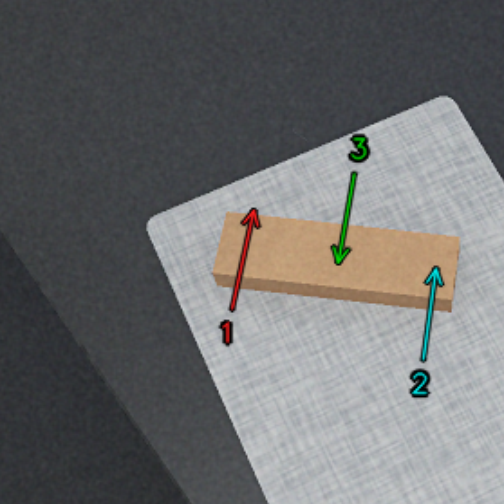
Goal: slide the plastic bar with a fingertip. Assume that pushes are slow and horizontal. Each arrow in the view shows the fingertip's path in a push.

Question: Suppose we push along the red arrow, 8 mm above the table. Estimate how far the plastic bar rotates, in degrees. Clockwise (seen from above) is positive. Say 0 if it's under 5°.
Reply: 41
